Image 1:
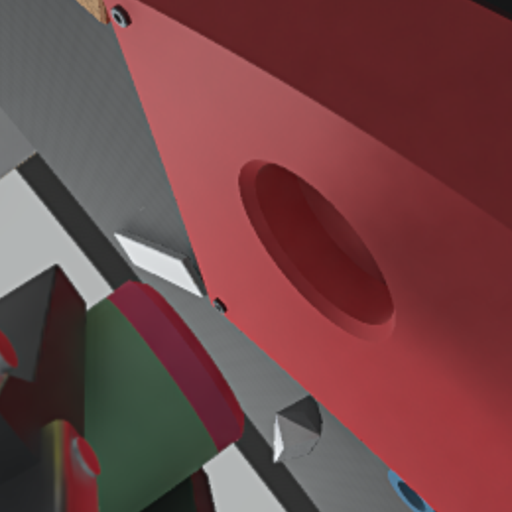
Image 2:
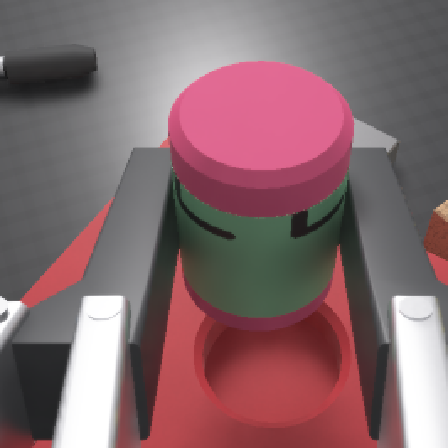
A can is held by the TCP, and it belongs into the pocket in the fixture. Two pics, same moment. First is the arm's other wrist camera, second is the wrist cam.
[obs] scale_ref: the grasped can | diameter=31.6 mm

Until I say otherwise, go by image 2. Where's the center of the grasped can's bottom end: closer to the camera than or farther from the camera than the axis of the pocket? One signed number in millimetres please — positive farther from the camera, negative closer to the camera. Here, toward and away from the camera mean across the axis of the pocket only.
6.2
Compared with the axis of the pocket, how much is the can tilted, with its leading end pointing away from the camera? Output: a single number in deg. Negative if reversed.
-5
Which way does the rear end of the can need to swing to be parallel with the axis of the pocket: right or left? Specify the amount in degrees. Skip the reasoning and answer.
Left, 1 degree
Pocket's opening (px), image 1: [313, 253]
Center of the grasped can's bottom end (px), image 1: [194, 352]
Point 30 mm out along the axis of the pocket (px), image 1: [173, 367]
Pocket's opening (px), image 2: [272, 351]
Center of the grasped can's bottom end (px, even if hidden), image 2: [257, 272]
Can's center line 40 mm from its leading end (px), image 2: [260, 133]
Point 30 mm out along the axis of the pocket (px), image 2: [274, 285]
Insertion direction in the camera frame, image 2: [0.00, 0.59, 0.81]
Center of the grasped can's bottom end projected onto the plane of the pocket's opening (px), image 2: [258, 327]
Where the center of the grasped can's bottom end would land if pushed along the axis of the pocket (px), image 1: [302, 263]
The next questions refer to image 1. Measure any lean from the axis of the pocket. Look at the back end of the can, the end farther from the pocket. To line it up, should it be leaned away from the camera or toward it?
Toward it
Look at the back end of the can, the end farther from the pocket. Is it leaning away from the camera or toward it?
Away
